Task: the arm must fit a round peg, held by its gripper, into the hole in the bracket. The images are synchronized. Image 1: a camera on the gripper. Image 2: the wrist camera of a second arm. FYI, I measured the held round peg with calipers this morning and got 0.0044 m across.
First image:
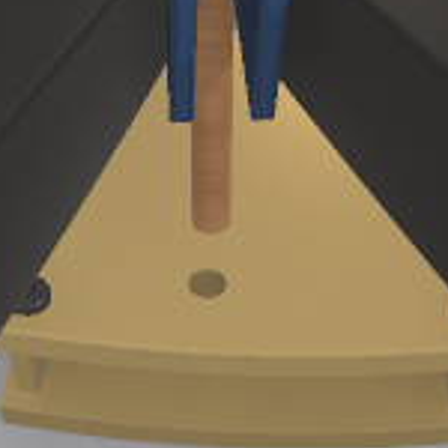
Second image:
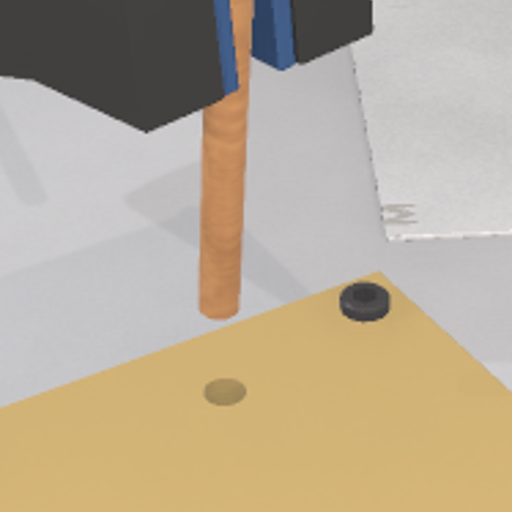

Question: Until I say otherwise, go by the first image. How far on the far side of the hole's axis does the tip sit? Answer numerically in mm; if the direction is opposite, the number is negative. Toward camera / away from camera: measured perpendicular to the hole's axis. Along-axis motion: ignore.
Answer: +0.1
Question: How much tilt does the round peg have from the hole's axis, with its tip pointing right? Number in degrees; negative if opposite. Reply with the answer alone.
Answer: +1
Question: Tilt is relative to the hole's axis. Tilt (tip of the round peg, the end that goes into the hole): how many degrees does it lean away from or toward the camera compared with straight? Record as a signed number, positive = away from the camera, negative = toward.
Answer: -6°
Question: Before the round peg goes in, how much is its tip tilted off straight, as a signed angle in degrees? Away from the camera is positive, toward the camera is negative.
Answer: -6°
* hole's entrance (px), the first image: (207, 283)
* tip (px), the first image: (211, 221)
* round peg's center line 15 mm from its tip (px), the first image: (211, 118)
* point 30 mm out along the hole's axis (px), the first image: (210, 107)
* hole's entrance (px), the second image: (224, 391)
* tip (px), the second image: (218, 306)
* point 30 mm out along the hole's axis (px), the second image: (213, 161)
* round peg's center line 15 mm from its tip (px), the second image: (222, 195)
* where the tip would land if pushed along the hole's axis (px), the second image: (223, 393)
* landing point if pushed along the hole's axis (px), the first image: (209, 283)
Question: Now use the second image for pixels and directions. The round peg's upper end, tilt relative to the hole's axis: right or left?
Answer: right
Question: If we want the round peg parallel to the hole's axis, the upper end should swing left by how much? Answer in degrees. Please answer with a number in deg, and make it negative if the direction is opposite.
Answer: +4
